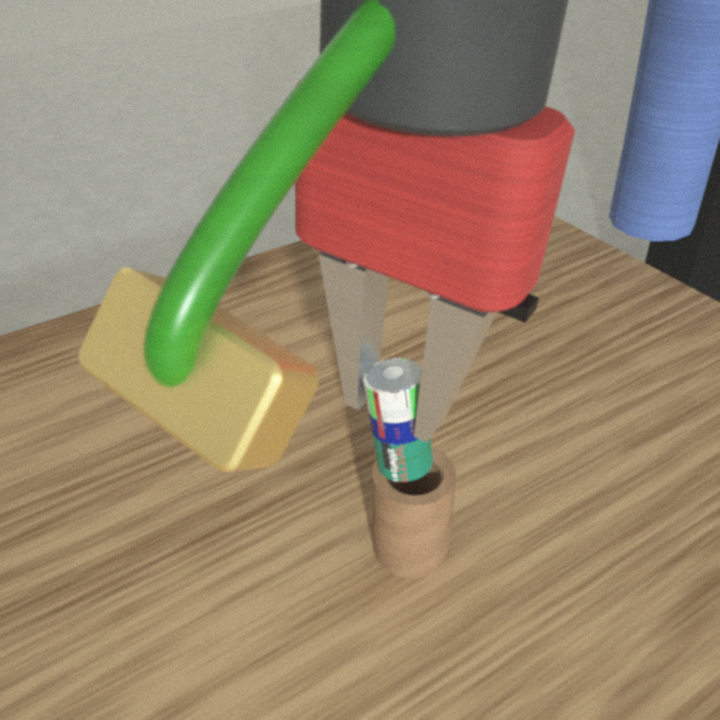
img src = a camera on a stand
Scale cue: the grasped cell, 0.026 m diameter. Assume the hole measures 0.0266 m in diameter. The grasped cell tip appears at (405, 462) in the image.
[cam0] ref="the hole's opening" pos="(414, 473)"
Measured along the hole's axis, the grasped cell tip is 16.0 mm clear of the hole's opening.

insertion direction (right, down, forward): [0.02, 0.79, 0.62]
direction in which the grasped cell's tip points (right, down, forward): [0.14, 0.83, 0.55]
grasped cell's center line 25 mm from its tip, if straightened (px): (406, 423)
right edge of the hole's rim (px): (441, 474)

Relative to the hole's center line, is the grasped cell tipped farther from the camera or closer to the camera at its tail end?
farther

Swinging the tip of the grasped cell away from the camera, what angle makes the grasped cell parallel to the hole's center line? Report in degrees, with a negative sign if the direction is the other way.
+4
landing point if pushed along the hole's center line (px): (404, 486)
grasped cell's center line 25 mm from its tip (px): (399, 420)

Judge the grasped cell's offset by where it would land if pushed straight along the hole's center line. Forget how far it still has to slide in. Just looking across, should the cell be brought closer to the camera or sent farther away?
farther away

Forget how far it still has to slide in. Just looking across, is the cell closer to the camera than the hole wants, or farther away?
closer

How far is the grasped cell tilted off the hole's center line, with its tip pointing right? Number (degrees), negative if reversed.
+7
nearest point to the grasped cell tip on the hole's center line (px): (415, 449)

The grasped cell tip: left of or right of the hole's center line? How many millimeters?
4 mm left

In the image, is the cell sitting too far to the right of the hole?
No
